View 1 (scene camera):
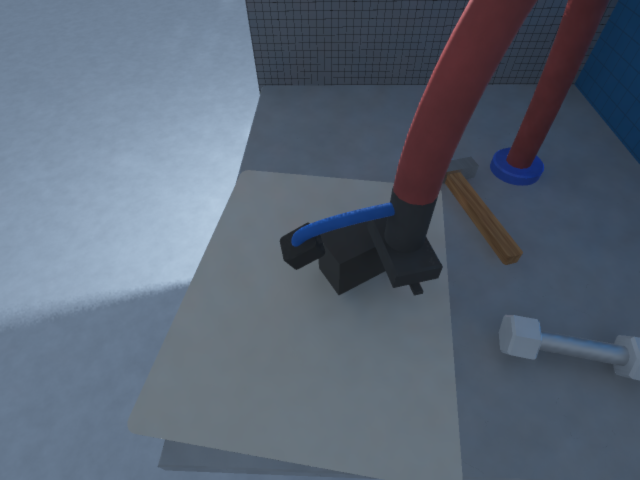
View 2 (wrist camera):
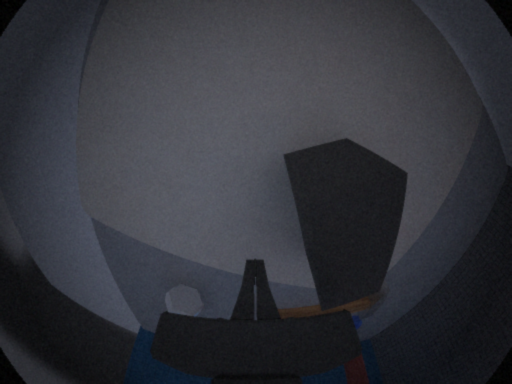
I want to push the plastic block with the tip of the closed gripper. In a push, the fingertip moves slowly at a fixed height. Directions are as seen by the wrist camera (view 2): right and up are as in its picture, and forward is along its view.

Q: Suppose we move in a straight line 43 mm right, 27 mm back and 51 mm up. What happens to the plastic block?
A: It slides, and turns clockwise by about 20° (seen from above).
